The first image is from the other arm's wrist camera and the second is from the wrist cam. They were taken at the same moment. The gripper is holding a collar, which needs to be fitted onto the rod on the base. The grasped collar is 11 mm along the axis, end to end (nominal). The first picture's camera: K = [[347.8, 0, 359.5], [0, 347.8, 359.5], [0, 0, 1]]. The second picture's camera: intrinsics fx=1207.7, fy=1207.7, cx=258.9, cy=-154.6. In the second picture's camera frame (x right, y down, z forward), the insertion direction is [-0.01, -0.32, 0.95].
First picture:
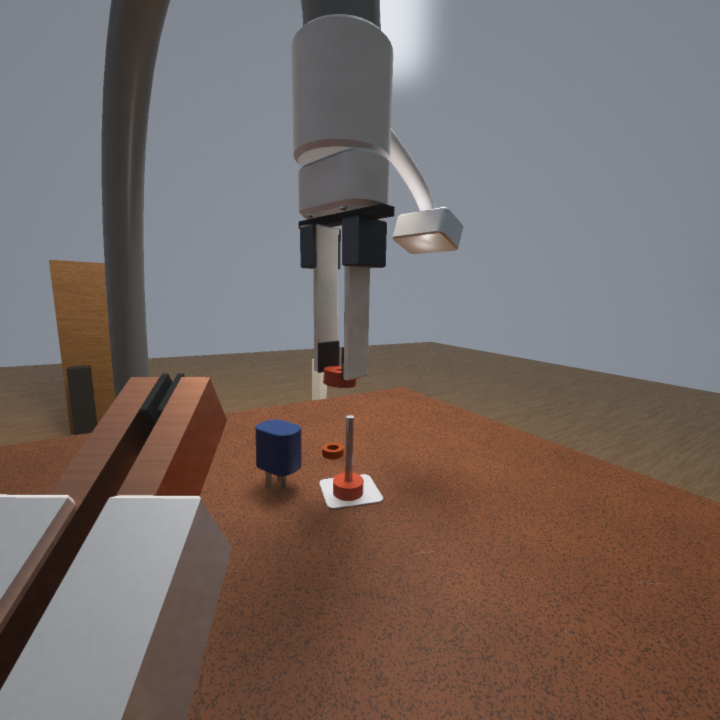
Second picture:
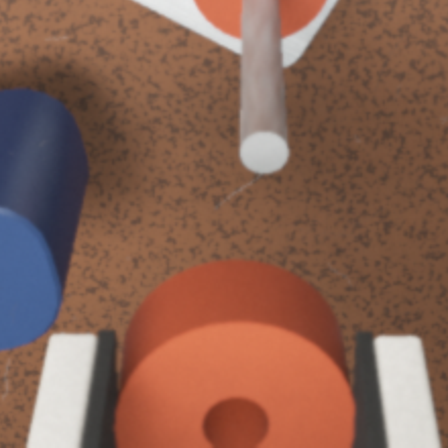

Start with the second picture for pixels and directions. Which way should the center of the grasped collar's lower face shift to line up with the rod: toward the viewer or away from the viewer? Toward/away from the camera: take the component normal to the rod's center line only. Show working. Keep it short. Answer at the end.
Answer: The second picture: leading end at (233, 354), rod at (264, 152)
The first picture: leading end at (339, 383), rod at (350, 416)
Let g be the gap along the axis, d the offset away from the second picture's camera, and s the offset to the right in the second picture
s ≈ -3.8 mm
In the second picture it looks 21.9 mm out along the axis: 0.55 g + 0.84 d + 0.02 s = 21.9
In the first picture it looks 24.2 mm out along the axis: 0.94 g - 0.24 d - 0.24 s = 24.2
Solving: g = 26.9 mm, d = 8.5 mm
=> toward
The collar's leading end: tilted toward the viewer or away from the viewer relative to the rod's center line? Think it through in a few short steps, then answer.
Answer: Leading end at (233, 354)
10 mm back along its center line: (235, 419)
If it were straight, that would be at (232, 423)
The difference has a component of 4.4 px toward the viewer
At about 7.6 px/mm, that's 4.4 / 7.6 = 0.6 mm
Its back end leans asin(0.6 / 10) = 3° that way, so its leading end points away from the viewer
=> away
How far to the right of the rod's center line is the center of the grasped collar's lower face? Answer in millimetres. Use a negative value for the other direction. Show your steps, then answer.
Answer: Leading end at (233, 354), rod at (264, 152)
Gap along the axis ≈ 27.0 mm
Pushed straight on, it lands at (235, 208)
Its miss has a component of 28.7 px to the left
Scale that way ≈ 7.56 px/mm
Offset = 28.7 / 7.56 = 3.8 mm
=> -3.8
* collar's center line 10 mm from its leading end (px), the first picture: (340, 370)
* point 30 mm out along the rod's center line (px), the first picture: (351, 379)
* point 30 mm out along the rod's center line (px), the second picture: (267, 309)
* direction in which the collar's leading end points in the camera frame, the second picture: [-0.04, -0.27, 0.96]
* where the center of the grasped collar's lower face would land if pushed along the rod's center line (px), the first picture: (338, 418)
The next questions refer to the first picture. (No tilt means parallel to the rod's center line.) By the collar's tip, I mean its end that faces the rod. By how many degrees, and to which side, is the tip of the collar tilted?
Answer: 4° to the left
